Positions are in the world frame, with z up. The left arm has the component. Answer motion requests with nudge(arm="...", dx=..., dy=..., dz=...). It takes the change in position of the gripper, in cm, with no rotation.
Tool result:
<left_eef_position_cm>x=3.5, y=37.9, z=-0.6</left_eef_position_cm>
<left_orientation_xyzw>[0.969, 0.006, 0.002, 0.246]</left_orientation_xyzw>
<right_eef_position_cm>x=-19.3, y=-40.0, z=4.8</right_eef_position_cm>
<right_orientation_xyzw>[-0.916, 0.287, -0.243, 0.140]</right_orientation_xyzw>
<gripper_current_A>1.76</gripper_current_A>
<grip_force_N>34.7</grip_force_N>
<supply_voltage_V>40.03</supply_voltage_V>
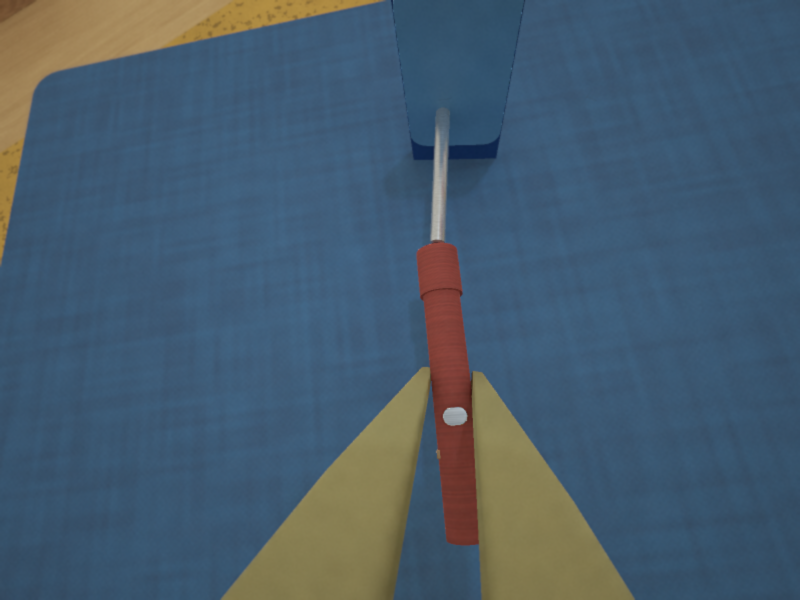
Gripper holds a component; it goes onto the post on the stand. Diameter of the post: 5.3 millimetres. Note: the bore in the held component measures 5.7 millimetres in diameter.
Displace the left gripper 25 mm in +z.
nudge(arm="left", dx=0.0, dy=0.0, dz=2.5)
